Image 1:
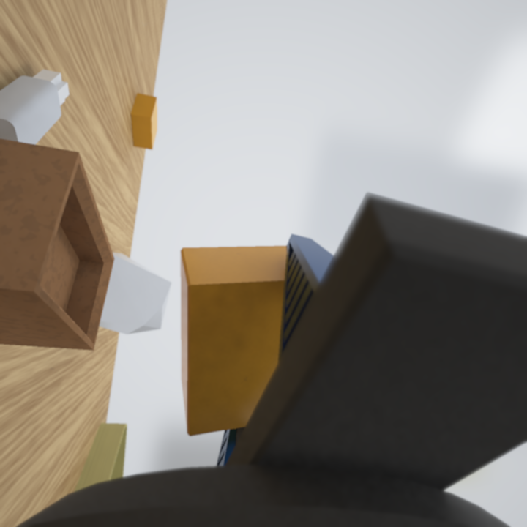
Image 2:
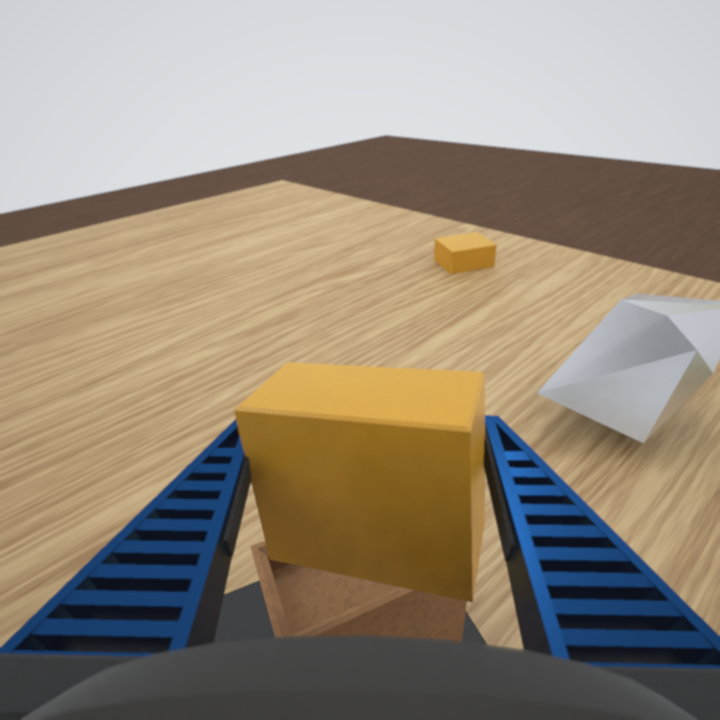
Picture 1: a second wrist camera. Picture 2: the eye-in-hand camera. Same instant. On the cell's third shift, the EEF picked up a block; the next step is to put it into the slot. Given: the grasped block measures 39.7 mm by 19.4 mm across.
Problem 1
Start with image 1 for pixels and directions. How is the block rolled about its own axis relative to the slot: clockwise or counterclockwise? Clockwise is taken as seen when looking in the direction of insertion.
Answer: clockwise
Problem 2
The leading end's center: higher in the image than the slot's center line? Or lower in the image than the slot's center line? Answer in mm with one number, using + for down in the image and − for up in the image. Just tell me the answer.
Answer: 14.7
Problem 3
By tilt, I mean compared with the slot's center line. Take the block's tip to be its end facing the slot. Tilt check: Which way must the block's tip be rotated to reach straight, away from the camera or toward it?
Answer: The tip must be rotated 4° away from the camera.
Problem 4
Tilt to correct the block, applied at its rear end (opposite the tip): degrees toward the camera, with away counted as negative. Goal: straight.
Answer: 4°
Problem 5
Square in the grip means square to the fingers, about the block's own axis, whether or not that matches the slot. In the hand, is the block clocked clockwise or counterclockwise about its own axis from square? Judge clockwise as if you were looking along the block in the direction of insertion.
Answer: clockwise
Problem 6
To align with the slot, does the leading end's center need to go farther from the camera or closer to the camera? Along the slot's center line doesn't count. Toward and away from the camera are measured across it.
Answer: farther
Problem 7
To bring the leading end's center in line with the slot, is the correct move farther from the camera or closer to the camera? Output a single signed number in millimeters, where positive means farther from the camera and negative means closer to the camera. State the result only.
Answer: 5.0
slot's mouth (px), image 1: (87, 269)
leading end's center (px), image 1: (183, 341)
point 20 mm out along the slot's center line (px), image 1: (173, 278)
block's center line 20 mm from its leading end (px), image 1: (265, 333)
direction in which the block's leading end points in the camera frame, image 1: [-0.96, 0.03, -0.29]
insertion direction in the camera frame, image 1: [-0.97, -0.12, -0.20]
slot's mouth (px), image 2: (357, 554)
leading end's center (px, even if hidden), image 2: (379, 543)
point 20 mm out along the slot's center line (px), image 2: (352, 502)
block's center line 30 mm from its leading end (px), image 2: (364, 414)
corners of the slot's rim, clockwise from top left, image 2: (265, 551), (410, 495), (452, 557), (289, 630)
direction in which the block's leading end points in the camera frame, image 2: [0.10, 0.91, 0.39]
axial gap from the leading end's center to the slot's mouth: 24.5 mm
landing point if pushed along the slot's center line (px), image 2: (382, 609)
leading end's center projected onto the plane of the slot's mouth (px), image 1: (70, 333)
